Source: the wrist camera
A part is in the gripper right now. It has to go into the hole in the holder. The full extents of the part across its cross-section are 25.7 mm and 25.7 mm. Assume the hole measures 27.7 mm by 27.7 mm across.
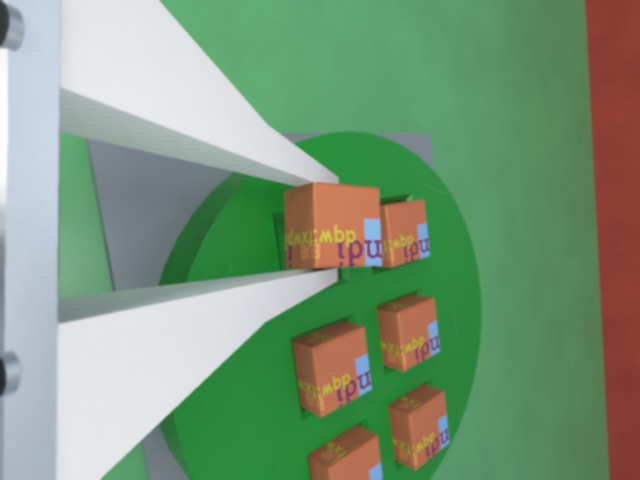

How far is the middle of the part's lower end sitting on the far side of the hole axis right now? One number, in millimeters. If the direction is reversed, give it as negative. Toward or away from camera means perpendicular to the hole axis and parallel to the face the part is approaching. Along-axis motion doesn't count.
-4.8
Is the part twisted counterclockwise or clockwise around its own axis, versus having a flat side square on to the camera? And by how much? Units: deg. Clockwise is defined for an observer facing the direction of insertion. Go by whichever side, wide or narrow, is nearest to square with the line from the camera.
Clockwise, 9°
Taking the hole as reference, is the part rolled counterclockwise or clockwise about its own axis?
Clockwise
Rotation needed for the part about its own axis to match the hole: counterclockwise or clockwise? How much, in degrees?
Counterclockwise, 10°
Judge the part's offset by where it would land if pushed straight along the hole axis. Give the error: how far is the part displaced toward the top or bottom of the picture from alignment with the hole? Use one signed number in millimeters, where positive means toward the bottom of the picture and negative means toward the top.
-7.0 mm
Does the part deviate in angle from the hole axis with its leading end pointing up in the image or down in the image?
Down
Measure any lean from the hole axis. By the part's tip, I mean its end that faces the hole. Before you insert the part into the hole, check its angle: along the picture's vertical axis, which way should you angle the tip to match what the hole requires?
Up
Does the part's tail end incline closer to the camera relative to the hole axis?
Yes
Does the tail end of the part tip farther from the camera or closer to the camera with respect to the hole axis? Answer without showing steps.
Closer
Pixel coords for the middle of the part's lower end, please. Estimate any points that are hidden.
(316, 231)
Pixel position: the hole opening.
(314, 250)
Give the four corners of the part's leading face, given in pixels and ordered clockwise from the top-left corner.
(285, 195), (342, 199), (345, 264), (286, 266)
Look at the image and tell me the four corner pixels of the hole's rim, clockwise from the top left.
(278, 218), (337, 209), (345, 278), (288, 295)
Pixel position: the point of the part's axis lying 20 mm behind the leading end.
(350, 225)
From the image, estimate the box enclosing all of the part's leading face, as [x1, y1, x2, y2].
[285, 195, 345, 266]
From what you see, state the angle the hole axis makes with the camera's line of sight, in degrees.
37°
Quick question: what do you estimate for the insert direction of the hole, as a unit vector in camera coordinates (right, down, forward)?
[-0.62, 0.01, 0.79]
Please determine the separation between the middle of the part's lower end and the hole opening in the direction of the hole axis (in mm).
7.7 mm
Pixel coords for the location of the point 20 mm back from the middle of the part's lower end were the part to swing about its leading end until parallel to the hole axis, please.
(355, 229)
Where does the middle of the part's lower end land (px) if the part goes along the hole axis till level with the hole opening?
(303, 231)
